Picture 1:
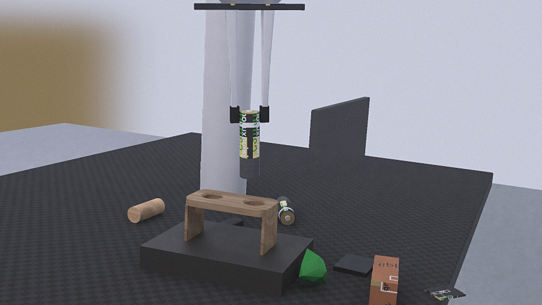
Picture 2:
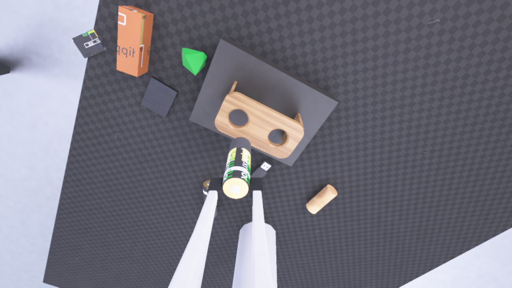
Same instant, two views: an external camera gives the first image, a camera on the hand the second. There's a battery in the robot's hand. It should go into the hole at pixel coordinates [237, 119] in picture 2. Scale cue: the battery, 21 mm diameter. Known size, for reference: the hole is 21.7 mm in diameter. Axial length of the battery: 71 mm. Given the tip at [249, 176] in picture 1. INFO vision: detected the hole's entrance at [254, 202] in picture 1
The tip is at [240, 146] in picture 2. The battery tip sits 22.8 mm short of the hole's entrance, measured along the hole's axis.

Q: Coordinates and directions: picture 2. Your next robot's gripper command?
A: Tilt the battery's tail end 2 degrees left and 5 degrees away from the camera, pivoting on its tip. Move the battery 9.4 mm left and 17.2 mm towards the camera. Then push it straight in.
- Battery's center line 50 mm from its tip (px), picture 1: [249, 130]
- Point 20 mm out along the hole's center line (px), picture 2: [235, 128]
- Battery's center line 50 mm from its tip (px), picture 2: [237, 173]
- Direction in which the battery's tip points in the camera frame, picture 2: [0.00, -0.45, 0.89]
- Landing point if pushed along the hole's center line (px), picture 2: [243, 135]
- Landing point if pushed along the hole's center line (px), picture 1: [248, 197]
